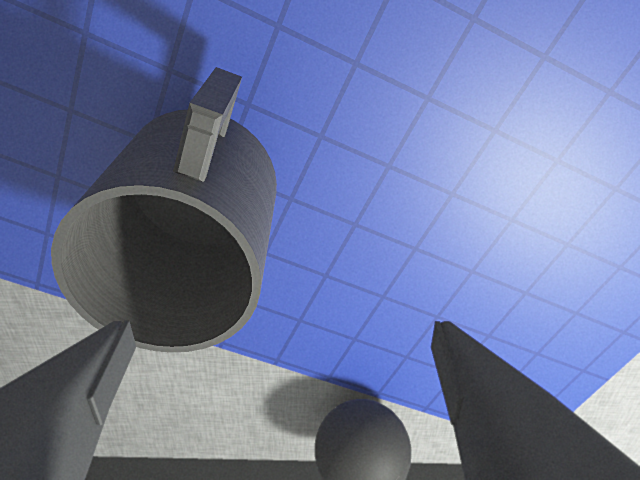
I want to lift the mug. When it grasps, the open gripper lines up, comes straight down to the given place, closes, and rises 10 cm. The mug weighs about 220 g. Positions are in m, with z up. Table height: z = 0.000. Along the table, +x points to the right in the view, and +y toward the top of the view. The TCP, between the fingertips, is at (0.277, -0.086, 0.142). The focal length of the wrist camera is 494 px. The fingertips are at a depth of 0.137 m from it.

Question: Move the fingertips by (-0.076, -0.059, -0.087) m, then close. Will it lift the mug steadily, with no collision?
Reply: No.

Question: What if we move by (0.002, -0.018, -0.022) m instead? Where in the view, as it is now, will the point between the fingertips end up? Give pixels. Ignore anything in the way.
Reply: (294, 327)

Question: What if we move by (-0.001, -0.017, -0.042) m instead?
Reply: (288, 289)

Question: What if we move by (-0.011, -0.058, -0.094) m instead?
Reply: (278, 288)

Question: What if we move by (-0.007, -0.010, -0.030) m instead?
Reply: (270, 295)
